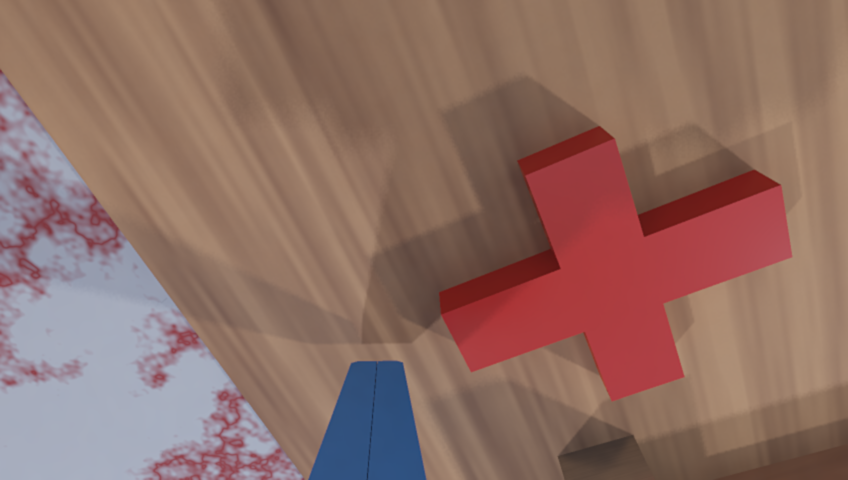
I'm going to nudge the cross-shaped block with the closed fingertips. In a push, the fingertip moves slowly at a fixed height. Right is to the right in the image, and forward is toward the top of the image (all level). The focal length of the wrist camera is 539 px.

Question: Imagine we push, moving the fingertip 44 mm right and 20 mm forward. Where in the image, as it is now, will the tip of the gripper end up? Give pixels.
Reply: (544, 301)

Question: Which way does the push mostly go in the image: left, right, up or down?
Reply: right

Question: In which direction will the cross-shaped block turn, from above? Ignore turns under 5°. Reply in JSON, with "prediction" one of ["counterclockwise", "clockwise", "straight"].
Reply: {"prediction": "straight"}
